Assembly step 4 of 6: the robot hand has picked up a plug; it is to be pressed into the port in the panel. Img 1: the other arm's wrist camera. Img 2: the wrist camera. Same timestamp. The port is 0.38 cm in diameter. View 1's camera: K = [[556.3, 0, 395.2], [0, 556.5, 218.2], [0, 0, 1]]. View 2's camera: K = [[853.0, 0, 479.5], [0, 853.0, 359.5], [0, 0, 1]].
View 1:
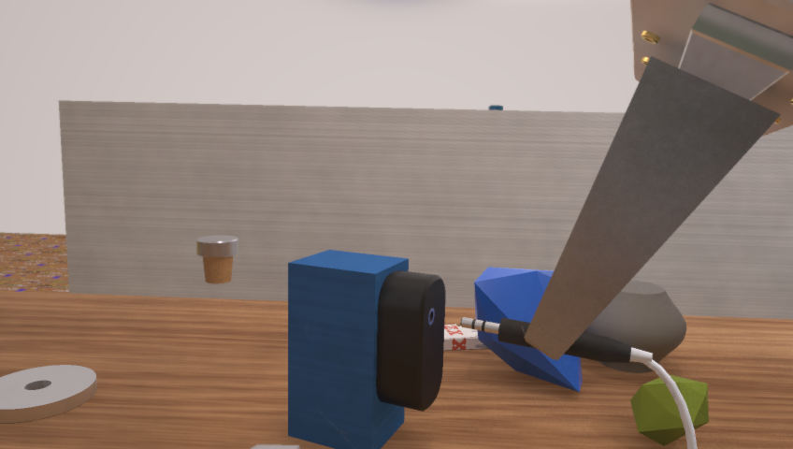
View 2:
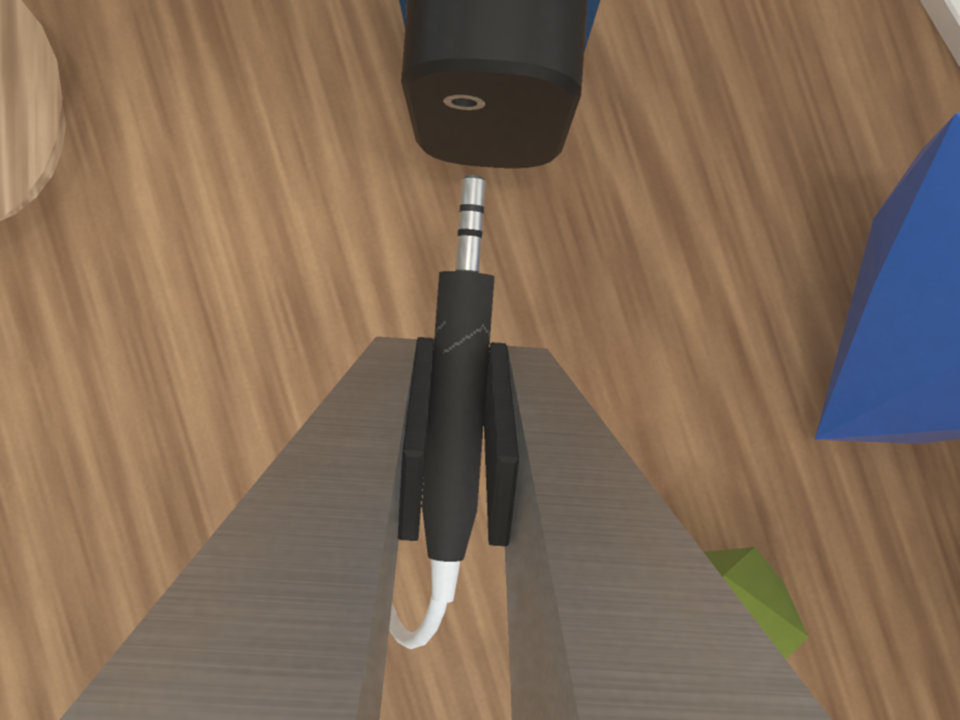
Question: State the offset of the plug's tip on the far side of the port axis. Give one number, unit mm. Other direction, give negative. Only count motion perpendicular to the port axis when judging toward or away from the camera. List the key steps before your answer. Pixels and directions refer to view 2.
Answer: View 2: tip at [474, 177], port at [464, 102]
View 1: tip at [461, 321], port at [431, 316]
Let g be the gap along the axis, d the offset away from view 2's camera, and s the offset to the right in view 2
s ≈ 2.2 mm
In view 2 it looks 10.1 mm out along the axis: 0.95 g + 0.32 d = 10.1
In view 1 it looks 0.2 mm across the axis (down is positive): 0.96 d - 0.29 s = 0.2
Solving: g = 10.3 mm, d = 0.9 mm
Answer: 0.9
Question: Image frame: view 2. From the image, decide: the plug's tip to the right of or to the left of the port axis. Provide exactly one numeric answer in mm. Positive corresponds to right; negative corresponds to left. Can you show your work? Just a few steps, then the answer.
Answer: Tip at [474, 177], port at [464, 102]
Gap along the axis ≈ 10.4 mm
Pushed straight in, it lands at [479, 105]
Its miss has a component of 15.1 px right
Scale that way ≈ 6.99 px/mm
Offset = 15.1 / 6.99 = 2.2 mm
Answer: 2.2
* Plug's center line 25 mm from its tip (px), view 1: [533, 335]
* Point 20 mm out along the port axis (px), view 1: [487, 325]
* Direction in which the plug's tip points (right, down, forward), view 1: [-0.91, -0.11, 0.40]
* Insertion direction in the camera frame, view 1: [-0.91, -0.08, 0.40]
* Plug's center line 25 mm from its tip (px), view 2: [461, 351]
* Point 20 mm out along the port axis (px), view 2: [454, 241]
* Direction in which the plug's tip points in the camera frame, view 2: [0.07, -1.00, 0.00]
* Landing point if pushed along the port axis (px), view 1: [433, 317]
